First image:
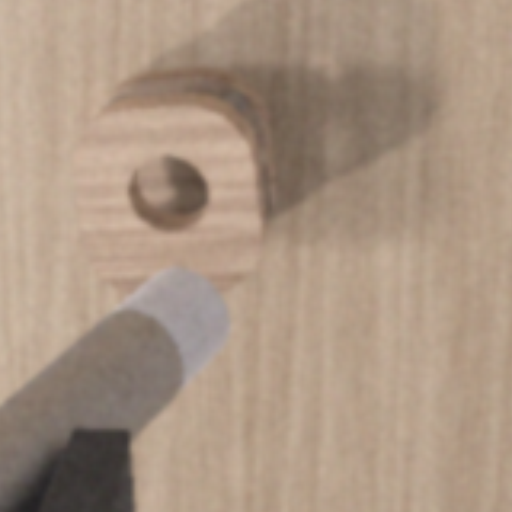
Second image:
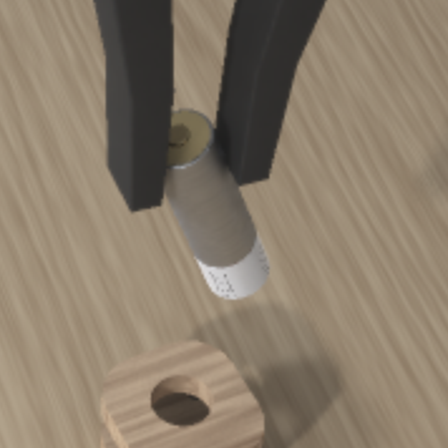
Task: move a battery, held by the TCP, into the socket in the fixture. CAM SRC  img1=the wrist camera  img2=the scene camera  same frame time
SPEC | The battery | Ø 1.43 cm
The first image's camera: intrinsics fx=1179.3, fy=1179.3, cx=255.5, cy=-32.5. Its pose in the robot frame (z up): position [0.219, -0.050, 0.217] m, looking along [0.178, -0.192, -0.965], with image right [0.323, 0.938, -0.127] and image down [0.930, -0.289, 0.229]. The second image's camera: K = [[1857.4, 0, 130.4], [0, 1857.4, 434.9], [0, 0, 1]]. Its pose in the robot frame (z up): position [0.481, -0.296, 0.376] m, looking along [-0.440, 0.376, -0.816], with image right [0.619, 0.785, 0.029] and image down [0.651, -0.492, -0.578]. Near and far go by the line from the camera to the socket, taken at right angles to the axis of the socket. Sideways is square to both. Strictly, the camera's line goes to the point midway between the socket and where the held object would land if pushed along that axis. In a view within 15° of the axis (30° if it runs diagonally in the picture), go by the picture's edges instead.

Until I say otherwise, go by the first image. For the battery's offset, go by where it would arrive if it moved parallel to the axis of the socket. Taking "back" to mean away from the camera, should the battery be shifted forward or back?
back

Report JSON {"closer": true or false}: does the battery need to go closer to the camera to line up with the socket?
{"closer": false}

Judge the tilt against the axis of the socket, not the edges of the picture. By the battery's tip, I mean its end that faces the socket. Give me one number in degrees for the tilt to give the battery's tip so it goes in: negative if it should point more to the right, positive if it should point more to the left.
+18°

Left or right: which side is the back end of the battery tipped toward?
Left

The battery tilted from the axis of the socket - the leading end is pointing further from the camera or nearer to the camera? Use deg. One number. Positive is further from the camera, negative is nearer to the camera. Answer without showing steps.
-8

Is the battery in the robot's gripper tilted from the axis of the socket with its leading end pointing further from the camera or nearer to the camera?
nearer

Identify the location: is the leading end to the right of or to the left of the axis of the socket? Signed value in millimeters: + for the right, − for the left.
10

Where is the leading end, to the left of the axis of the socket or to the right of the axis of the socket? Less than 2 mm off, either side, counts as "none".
right
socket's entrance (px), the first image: (168, 194)
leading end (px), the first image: (188, 312)
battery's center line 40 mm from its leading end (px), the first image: (14, 473)
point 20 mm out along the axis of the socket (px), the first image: (144, 244)
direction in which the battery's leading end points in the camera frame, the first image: [0.45, -0.22, 0.87]
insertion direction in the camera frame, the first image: [0.13, -0.23, 0.97]
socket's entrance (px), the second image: (182, 400)
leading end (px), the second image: (238, 271)
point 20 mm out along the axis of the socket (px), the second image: (186, 348)
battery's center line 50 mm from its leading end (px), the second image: (178, 137)
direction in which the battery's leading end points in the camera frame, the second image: [0.29, 0.45, 0.84]
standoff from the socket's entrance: 42 mm
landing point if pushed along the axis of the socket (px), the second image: (225, 385)
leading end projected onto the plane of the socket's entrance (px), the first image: (230, 193)

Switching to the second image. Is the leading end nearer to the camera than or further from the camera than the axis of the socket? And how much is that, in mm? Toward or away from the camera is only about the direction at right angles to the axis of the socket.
further, 6 mm

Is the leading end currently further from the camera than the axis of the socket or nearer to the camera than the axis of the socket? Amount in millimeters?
further, 6 mm

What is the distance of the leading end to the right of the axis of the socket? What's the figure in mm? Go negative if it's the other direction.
10

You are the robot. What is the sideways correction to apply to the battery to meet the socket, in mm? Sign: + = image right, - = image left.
-10 mm
